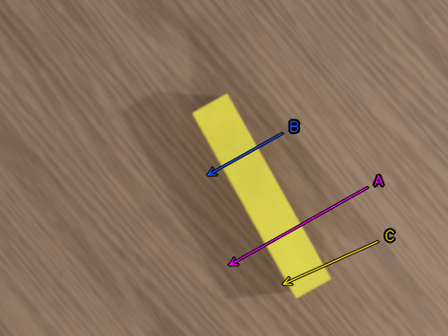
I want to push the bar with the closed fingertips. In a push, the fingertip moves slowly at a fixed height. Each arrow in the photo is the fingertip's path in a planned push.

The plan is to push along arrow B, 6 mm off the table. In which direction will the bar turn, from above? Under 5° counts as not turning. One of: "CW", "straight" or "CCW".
CCW
